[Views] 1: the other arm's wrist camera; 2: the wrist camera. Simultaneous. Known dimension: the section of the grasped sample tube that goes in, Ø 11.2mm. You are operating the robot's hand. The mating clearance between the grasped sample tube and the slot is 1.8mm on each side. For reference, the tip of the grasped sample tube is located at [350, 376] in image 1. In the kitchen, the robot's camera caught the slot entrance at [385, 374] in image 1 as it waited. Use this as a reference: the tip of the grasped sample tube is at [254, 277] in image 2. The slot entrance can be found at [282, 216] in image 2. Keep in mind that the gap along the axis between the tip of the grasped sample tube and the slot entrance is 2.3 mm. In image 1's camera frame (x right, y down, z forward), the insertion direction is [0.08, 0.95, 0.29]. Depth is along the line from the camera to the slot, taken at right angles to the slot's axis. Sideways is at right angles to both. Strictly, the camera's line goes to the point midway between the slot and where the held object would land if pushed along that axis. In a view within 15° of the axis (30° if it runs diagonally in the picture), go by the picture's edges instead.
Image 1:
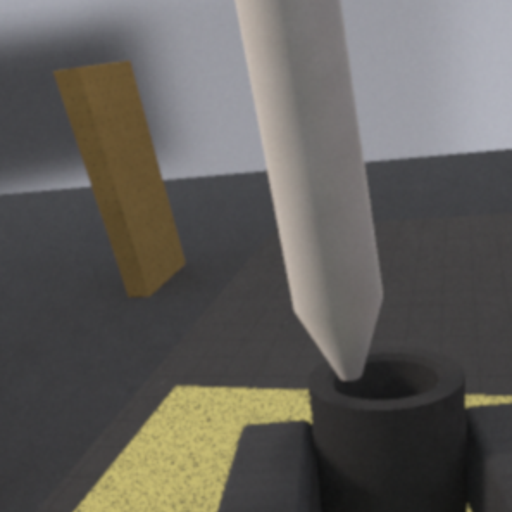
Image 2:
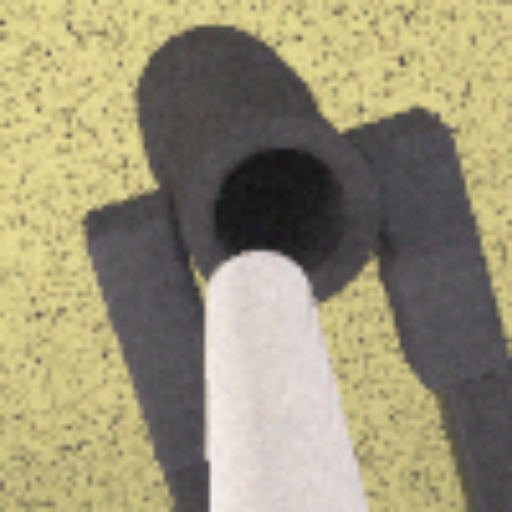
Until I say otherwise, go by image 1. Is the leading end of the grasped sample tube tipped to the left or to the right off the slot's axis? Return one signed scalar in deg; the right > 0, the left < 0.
4

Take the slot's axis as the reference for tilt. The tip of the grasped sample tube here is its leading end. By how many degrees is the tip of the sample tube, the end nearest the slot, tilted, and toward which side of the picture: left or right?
4° to the right

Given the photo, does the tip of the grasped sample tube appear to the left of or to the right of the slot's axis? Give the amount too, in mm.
left, 4.6 mm

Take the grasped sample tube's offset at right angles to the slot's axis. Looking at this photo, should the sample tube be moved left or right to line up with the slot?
It should be moved right.

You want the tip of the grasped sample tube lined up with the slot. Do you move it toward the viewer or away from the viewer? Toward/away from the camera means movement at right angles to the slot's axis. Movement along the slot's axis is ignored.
away

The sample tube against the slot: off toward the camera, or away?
toward the camera

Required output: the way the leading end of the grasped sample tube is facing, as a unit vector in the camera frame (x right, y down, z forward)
[0.16, 0.94, 0.29]

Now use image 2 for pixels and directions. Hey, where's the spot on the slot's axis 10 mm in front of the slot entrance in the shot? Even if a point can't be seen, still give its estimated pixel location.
[295, 237]

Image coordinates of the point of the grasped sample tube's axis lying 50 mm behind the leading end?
[279, 451]

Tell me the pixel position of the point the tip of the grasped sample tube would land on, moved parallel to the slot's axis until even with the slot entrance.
[252, 272]

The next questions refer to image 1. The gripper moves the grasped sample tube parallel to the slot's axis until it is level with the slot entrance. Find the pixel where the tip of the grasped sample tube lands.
[352, 391]

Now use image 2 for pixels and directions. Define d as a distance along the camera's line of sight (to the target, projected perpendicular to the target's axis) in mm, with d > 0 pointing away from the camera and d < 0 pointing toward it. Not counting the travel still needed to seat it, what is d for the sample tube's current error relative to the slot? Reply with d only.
4.0
